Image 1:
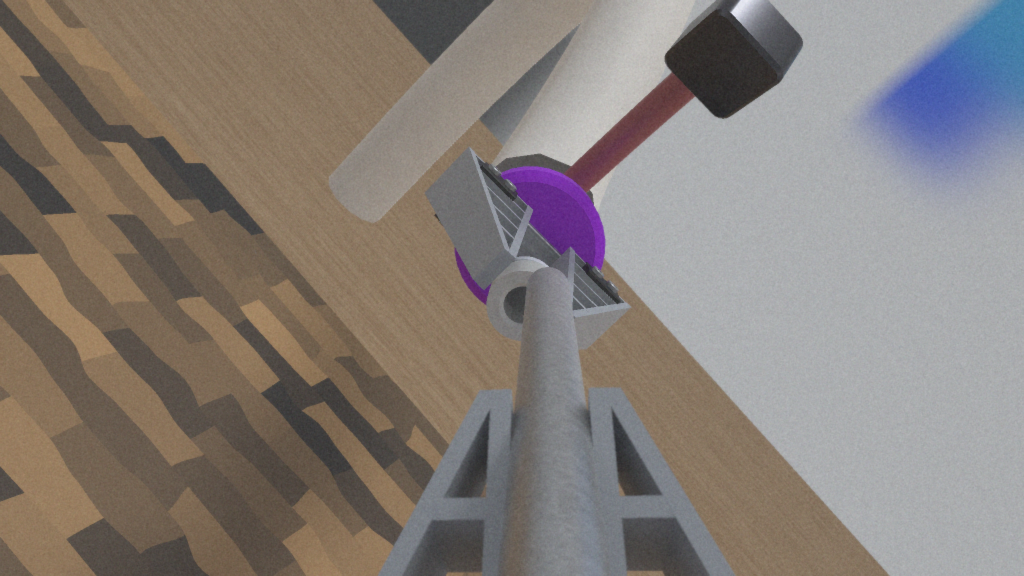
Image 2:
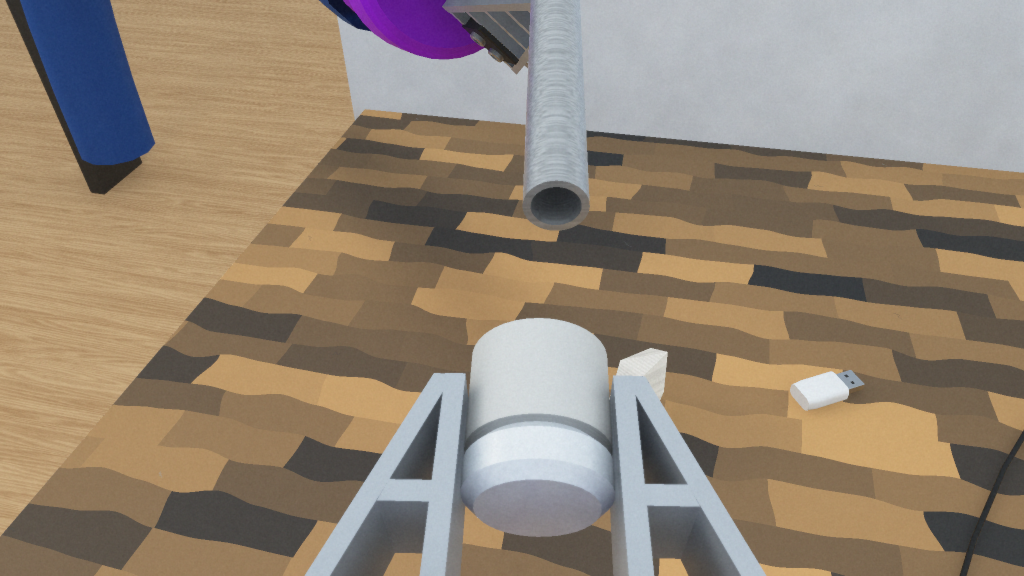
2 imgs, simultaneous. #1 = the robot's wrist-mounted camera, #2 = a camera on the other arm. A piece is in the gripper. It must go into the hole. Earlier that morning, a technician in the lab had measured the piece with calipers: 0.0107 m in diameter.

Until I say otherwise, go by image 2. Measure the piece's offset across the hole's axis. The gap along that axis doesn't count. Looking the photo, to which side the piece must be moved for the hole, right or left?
Left

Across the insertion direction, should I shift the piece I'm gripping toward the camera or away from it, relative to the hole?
I should shift it away from the camera.

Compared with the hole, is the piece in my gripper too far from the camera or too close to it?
It's too close to the camera.
